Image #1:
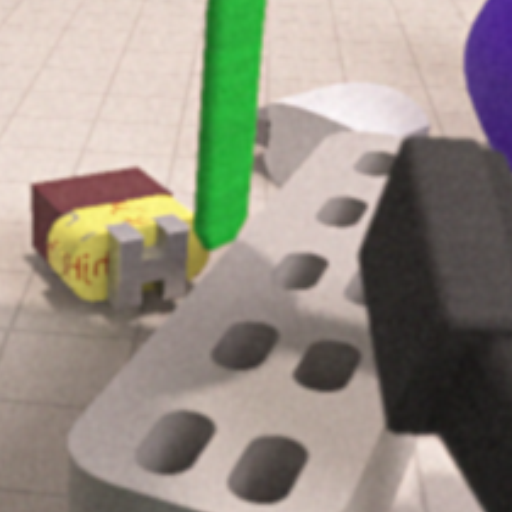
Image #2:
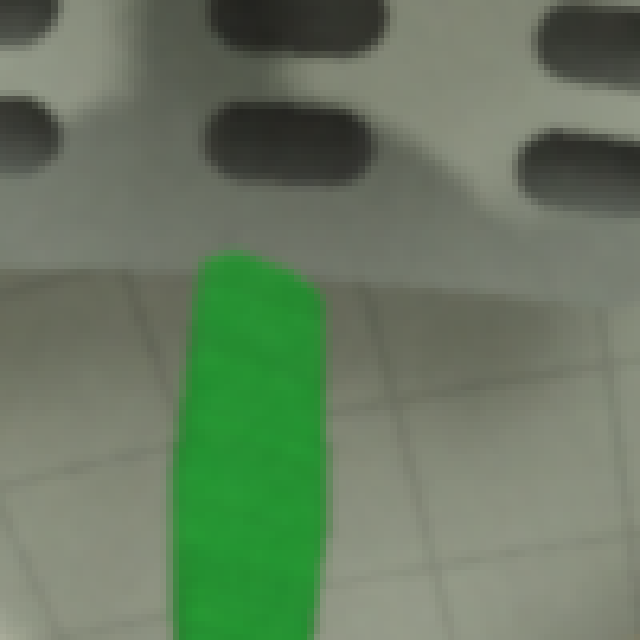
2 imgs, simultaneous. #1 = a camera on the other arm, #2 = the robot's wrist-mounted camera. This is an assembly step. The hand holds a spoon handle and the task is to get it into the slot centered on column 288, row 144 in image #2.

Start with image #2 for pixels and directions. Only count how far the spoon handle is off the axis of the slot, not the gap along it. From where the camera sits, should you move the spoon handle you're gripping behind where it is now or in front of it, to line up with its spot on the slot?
In front
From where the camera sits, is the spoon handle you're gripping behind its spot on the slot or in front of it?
Behind
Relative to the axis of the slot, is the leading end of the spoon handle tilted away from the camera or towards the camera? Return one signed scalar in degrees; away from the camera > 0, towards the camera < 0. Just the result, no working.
0
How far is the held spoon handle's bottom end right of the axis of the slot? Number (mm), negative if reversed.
-2.0
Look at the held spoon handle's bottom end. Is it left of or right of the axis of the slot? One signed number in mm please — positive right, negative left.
-2.0
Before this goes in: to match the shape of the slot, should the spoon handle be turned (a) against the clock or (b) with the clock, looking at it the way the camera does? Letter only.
a
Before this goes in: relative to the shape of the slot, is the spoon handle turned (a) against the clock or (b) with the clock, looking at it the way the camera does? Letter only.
b
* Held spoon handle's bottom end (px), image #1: (219, 243)
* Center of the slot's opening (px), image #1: (245, 344)
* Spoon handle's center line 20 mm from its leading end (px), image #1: (226, 136)
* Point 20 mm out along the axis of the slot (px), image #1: (254, 244)
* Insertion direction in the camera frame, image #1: [0.00, 0.88, 0.48]
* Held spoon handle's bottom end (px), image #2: (262, 271)
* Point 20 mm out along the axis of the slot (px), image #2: (286, 217)
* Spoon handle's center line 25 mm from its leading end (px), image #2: (255, 397)
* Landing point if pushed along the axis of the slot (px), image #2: (267, 201)
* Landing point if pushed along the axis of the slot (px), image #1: (212, 331)
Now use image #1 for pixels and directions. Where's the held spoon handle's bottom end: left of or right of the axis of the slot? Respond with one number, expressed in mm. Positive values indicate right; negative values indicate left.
-6.1
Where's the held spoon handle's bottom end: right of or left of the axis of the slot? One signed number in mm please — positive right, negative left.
-6.1
